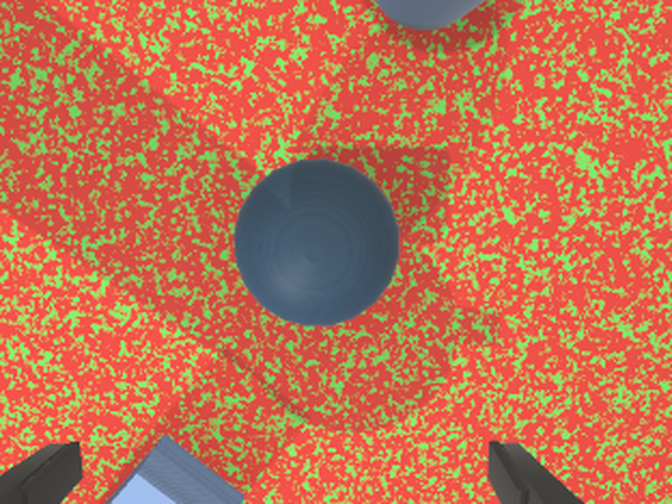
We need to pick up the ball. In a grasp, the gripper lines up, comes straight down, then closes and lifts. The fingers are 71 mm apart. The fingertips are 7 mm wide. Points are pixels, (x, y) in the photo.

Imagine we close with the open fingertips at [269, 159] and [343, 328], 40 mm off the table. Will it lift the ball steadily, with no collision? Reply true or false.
true
